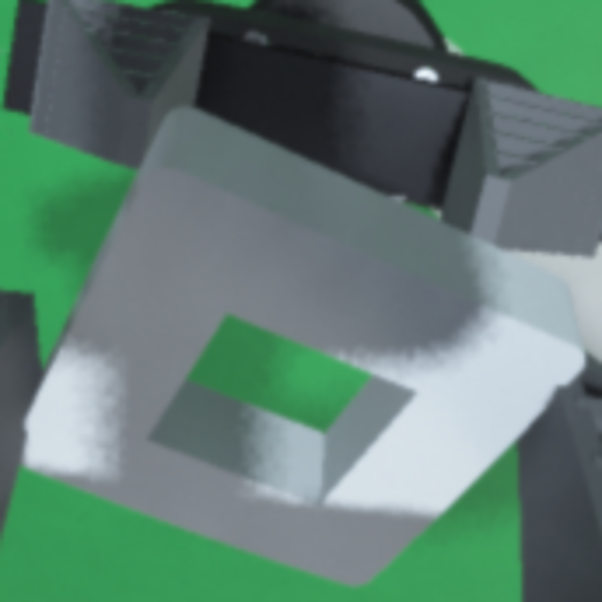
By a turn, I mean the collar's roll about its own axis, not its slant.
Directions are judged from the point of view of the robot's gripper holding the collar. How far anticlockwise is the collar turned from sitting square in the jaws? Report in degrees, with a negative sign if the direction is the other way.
-22.1
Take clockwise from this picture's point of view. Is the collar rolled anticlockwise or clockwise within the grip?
clockwise
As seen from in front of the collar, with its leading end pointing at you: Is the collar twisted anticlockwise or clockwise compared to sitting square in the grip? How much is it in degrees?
anticlockwise, 22.1 degrees
